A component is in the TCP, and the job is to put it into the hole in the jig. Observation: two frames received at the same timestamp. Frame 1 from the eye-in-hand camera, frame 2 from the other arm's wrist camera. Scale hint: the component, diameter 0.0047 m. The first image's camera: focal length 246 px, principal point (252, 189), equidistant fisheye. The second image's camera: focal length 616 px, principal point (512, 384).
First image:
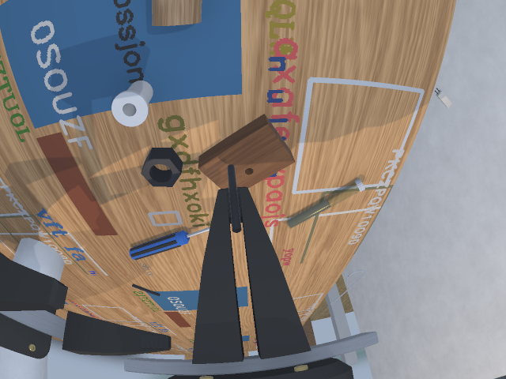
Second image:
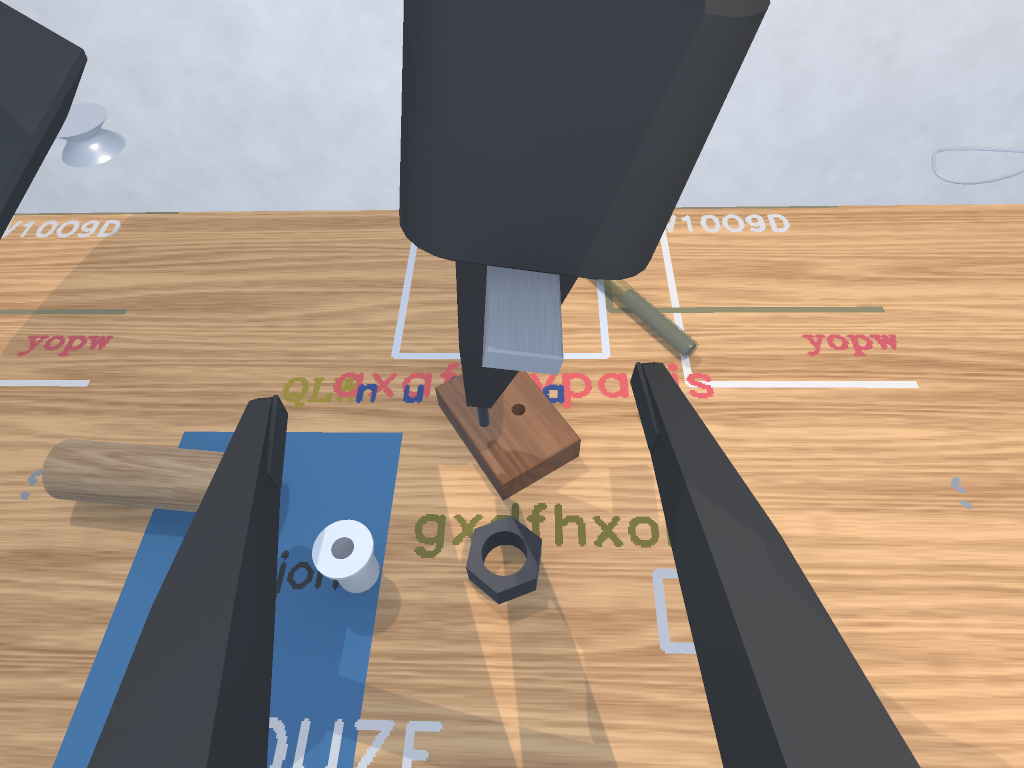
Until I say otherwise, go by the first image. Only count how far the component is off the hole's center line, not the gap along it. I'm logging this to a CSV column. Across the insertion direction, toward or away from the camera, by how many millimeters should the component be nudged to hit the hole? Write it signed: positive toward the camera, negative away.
-14.1
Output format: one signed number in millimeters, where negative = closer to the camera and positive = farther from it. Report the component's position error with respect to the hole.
-14.1
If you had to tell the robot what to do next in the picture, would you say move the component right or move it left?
I'd say move it right.
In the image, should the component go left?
No
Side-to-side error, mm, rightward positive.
-11.6 mm
